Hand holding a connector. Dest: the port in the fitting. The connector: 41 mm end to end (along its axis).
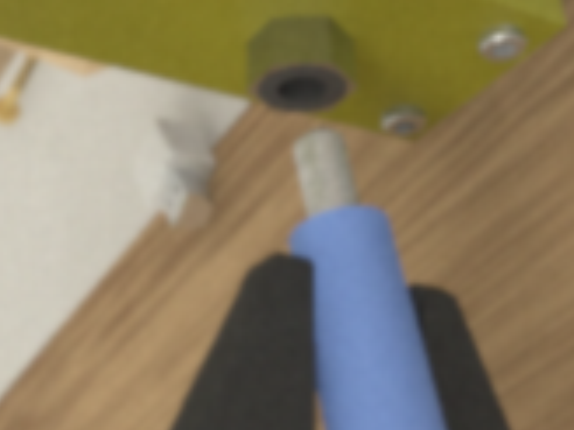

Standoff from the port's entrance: 7.7 mm
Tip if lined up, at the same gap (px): (304, 150)
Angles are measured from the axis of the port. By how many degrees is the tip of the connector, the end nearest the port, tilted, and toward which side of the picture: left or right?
8.7° to the left
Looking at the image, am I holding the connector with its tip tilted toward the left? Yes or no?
Yes
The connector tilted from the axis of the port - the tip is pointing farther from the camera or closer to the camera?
Farther
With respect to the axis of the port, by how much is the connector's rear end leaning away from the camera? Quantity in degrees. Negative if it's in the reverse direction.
-3.5
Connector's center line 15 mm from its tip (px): (347, 270)
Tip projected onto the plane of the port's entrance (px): (314, 76)
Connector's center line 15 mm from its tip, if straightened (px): (324, 277)
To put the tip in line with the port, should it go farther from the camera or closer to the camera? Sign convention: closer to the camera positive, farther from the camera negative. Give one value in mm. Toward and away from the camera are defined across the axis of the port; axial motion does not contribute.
-2.7
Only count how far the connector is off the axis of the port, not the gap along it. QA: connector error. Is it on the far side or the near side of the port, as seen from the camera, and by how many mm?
Near side, 2.7 mm
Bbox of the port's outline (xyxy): [276, 75, 327, 102]
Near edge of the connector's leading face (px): (317, 128)
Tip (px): (317, 138)
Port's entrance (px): (302, 89)
